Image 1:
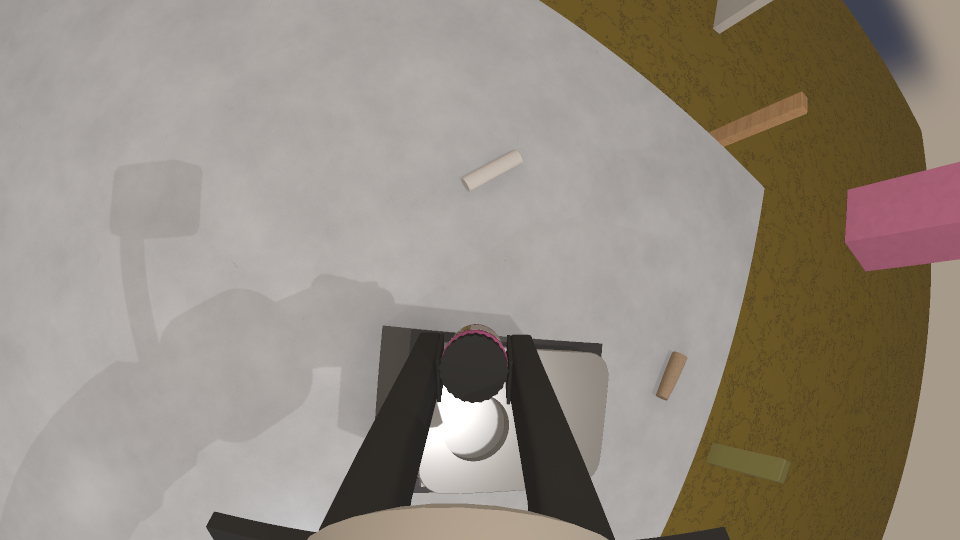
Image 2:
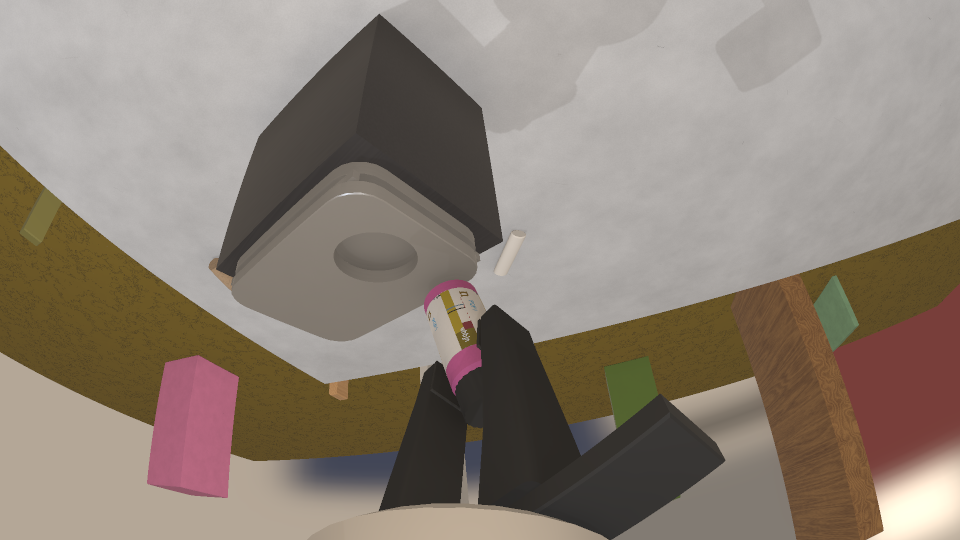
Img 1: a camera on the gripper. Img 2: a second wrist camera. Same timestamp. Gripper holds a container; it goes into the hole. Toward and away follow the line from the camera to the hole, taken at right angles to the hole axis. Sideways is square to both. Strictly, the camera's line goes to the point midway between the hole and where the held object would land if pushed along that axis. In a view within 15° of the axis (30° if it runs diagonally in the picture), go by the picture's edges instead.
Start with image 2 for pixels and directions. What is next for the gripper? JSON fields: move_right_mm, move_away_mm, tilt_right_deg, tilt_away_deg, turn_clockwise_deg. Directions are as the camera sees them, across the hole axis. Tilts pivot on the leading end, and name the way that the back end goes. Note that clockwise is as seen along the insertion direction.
{"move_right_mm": -31.3, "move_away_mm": -23.9, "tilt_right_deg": -11, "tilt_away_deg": 18, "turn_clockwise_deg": 0}
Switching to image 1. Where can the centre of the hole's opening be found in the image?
[476, 428]
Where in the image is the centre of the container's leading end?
[476, 349]
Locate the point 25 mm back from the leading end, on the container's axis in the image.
[475, 356]
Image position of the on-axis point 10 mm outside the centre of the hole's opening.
[484, 432]
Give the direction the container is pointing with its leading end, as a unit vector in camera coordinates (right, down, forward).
[0.01, 0.06, 1.00]
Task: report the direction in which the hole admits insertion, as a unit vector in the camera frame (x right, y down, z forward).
[-0.34, 0.10, 0.93]
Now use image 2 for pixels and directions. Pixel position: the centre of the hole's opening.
[375, 259]
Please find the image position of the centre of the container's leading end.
[449, 298]
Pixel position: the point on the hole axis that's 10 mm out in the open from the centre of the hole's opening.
[374, 279]
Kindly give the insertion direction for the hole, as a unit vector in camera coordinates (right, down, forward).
[-0.09, -0.83, 0.56]
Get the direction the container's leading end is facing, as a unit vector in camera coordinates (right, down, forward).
[-0.31, -0.60, 0.73]
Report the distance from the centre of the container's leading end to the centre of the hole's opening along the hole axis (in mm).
4.8
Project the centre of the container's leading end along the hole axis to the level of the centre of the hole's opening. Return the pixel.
[449, 289]
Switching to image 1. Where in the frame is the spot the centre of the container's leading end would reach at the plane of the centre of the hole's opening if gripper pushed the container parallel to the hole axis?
[472, 349]
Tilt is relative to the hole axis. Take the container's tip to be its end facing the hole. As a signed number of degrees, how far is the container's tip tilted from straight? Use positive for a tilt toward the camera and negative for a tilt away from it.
-18°
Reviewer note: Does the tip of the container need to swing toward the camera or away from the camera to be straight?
The tip needs to swing 18° toward the camera.
